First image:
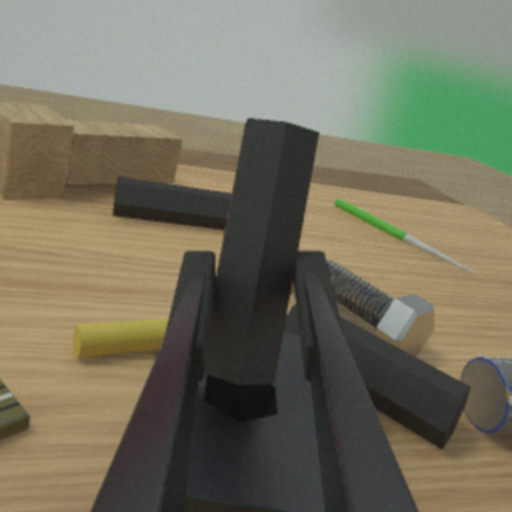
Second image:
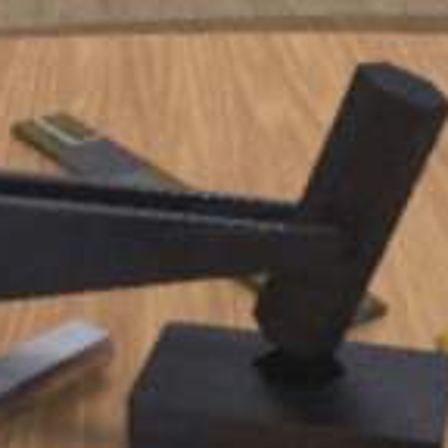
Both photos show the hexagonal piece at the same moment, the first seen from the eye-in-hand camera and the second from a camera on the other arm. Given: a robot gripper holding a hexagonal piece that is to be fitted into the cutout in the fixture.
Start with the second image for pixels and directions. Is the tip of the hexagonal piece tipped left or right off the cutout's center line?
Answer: Left

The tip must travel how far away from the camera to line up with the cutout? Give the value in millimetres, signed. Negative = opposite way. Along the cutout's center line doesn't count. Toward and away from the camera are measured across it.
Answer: -3.4

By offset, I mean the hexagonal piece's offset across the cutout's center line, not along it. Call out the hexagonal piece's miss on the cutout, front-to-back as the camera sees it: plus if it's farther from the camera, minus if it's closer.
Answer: +3.4 mm

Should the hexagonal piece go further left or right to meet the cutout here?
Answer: right

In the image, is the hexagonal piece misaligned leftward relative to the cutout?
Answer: Yes

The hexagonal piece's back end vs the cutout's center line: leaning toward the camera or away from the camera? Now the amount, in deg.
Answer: 1° toward

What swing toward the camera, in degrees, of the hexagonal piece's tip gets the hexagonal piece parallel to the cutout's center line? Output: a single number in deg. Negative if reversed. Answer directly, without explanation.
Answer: 1
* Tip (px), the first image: (236, 371)
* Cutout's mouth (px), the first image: (241, 393)
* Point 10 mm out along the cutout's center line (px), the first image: (249, 362)
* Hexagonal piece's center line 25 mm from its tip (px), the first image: (252, 279)
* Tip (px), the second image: (294, 331)
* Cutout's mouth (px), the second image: (298, 366)
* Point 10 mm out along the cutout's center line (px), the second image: (300, 330)
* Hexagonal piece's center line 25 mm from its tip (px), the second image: (333, 245)
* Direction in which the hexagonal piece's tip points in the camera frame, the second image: [-0.33, 0.77, 0.55]
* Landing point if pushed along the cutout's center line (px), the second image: (293, 359)
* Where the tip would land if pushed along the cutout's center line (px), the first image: (229, 395)
